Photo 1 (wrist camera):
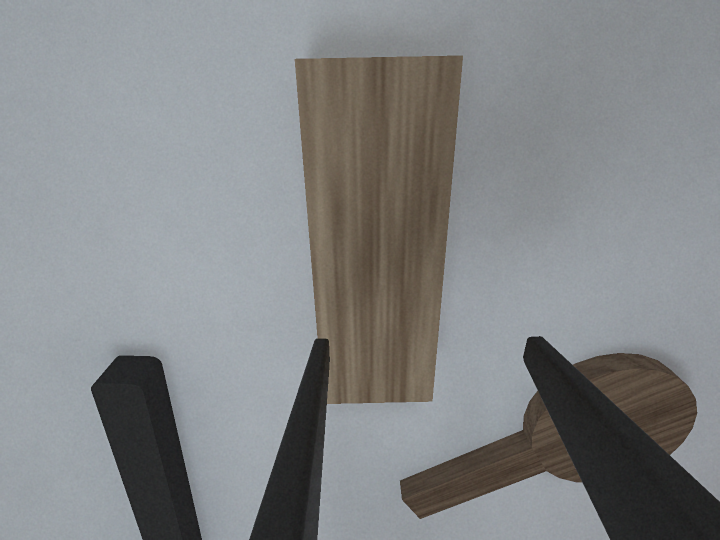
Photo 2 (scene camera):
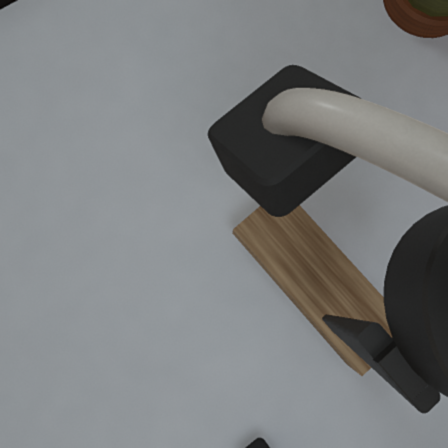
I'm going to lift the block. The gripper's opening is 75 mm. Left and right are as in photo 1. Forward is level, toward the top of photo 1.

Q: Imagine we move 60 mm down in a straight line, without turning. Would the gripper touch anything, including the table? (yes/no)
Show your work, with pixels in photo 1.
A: Path of the gripper's tip: [427, 348] to [408, 276]
Height above the table: 60 mm to 0 mm
After 28 mm, a finger hits the block at [331, 320].
Answer: yes
